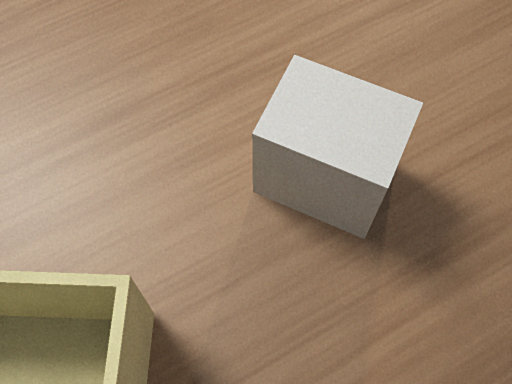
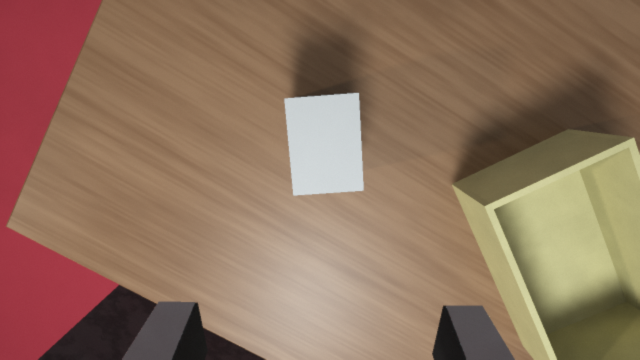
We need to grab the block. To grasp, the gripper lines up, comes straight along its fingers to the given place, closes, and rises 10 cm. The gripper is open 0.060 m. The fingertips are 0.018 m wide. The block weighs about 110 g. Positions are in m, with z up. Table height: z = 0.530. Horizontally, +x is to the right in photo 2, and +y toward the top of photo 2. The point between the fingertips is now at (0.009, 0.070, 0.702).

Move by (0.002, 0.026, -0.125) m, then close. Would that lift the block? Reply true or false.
true

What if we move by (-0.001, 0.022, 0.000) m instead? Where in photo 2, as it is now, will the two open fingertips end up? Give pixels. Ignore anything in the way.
(191, 247) and (438, 250)

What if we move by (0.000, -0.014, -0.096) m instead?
(263, 238) and (378, 240)
